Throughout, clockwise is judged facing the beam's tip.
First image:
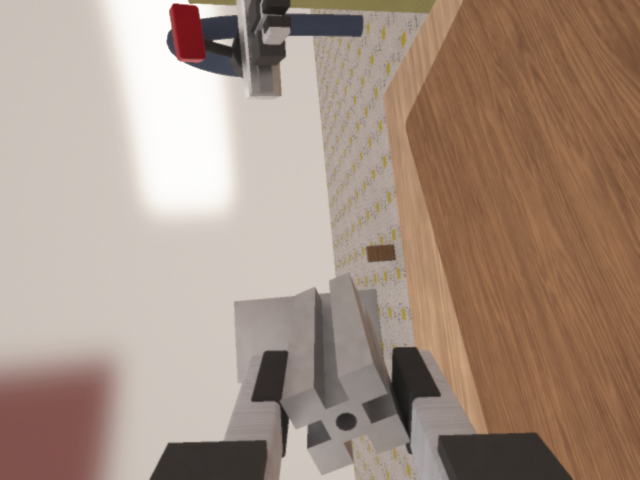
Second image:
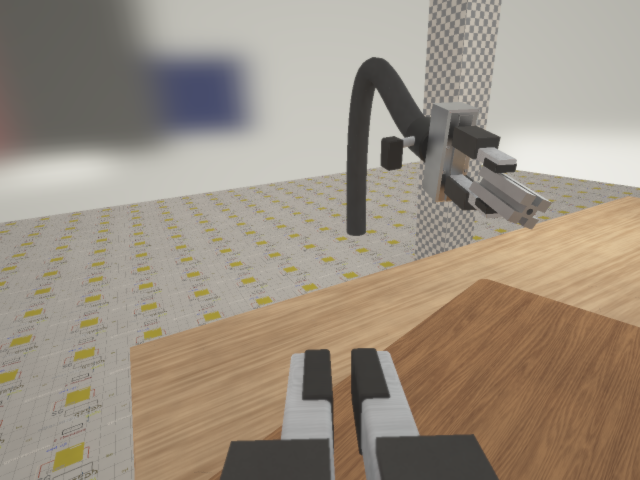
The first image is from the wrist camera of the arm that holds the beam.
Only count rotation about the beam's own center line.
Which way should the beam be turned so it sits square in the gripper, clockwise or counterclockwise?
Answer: counterclockwise
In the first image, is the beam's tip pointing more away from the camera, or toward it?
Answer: away
